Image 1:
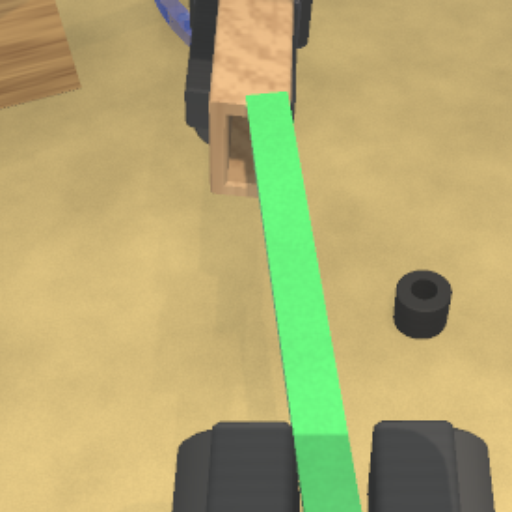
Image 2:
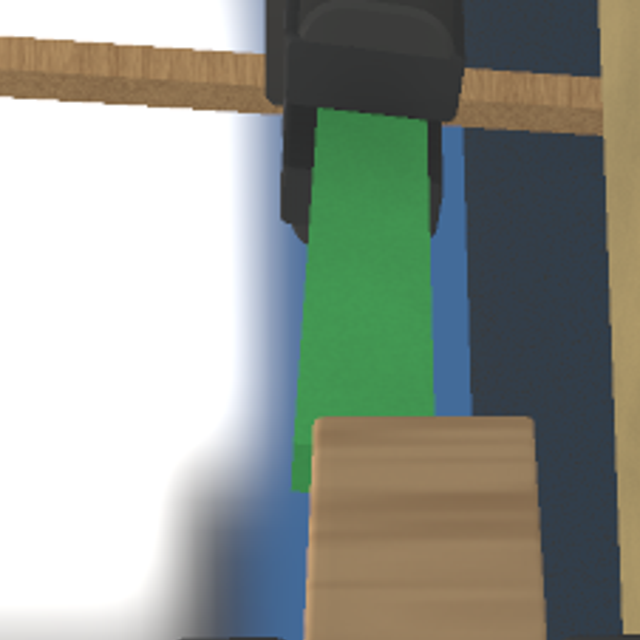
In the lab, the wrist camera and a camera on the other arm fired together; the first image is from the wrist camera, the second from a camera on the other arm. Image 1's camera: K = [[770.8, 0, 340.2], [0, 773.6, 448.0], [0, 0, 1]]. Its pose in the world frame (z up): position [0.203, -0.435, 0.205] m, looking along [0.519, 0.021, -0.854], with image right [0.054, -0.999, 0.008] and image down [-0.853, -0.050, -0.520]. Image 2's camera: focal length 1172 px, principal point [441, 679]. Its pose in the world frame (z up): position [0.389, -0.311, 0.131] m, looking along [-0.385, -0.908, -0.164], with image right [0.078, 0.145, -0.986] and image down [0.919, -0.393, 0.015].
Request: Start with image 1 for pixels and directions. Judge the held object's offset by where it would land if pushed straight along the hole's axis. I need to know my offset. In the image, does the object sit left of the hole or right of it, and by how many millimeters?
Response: Right of it, 3.7 mm

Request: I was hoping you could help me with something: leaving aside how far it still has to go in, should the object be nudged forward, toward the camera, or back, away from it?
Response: back

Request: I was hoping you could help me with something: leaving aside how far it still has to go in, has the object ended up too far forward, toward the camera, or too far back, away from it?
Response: forward

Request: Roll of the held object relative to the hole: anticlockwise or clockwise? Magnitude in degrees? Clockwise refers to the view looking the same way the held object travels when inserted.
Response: anticlockwise, 7.7°

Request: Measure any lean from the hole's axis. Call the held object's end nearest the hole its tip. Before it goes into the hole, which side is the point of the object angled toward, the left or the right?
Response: It's angled toward the left.
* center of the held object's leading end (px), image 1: [269, 129]
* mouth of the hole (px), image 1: [247, 154]
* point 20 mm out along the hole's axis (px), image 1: [242, 238]
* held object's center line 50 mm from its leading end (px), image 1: [307, 370]
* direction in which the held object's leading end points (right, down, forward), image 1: [-0.15, -0.89, 0.44]
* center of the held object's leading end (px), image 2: [362, 473]
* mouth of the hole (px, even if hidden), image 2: [424, 457]
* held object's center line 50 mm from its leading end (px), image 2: [368, 201]
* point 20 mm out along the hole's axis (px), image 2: [422, 313]
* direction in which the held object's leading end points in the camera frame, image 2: [0.02, 0.82, -0.58]
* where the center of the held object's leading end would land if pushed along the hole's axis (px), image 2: [362, 479]
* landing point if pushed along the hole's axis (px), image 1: [270, 126]
